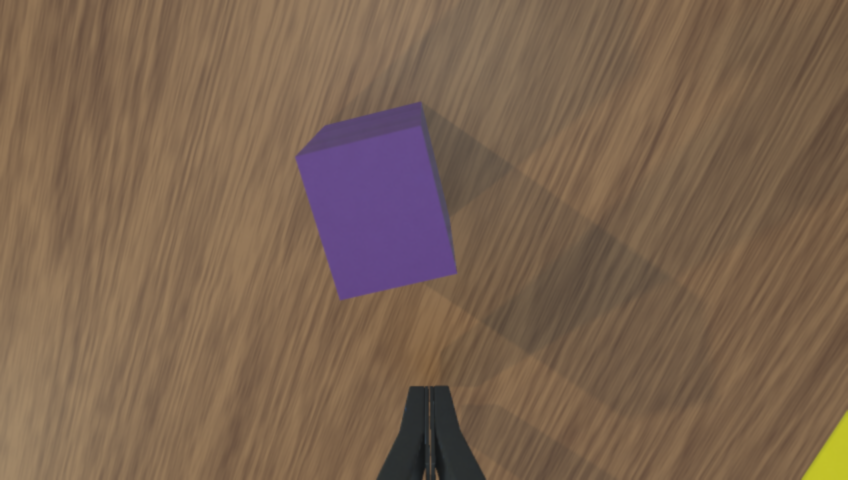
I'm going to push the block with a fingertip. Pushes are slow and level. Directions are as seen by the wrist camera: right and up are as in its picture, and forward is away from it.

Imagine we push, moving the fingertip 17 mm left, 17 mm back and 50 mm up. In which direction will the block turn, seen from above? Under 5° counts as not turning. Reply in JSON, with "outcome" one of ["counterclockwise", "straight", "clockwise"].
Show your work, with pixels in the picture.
The push goes from (429, 404) to (359, 212).
In the picture, it goes mostly up.
The center of mass is at (384, 192). Projected to the push's height, it's at (386, 180).
The push's line passes left of the center of mass.
Pushing up, left of the center of mass, turns it clockwise.
Answer: {"outcome": "clockwise"}
